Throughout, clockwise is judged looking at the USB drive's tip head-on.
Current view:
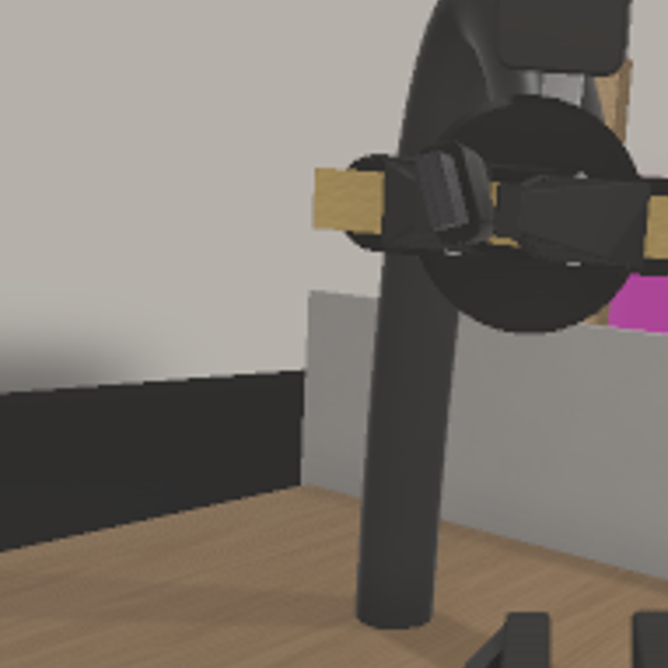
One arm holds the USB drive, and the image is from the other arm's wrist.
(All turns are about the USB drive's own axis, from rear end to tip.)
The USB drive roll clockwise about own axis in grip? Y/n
no
